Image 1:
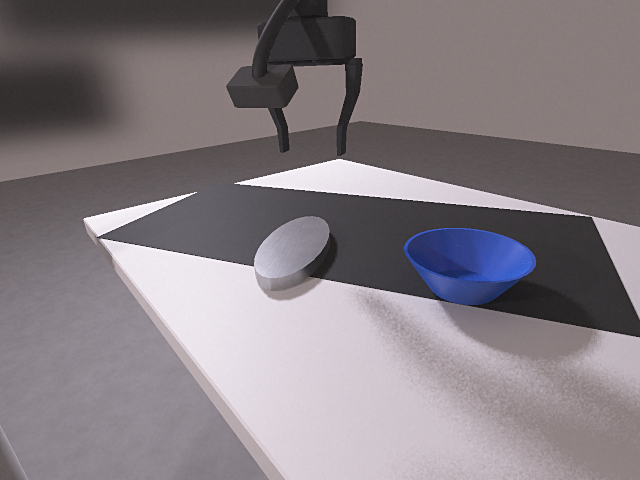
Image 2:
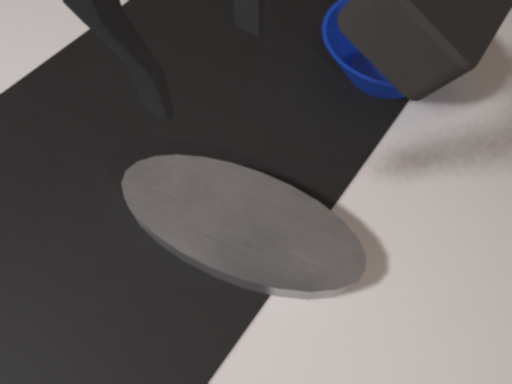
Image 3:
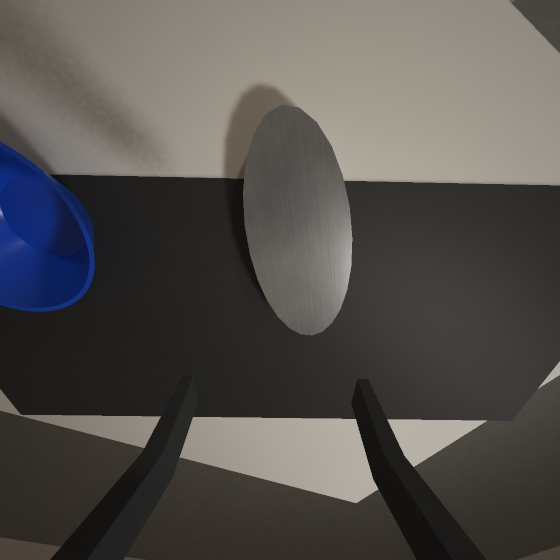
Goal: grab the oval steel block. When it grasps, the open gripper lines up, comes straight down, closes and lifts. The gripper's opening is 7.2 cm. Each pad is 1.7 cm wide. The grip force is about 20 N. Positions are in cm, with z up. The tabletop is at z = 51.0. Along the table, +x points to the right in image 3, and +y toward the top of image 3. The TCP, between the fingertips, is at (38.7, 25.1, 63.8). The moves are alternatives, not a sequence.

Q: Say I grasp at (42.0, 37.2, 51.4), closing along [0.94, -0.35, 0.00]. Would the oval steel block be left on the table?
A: Yes.

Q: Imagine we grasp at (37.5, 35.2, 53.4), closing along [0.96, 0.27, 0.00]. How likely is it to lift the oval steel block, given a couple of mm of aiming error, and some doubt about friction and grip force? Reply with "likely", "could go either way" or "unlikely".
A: unlikely

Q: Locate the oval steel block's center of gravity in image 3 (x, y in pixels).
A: (299, 243)
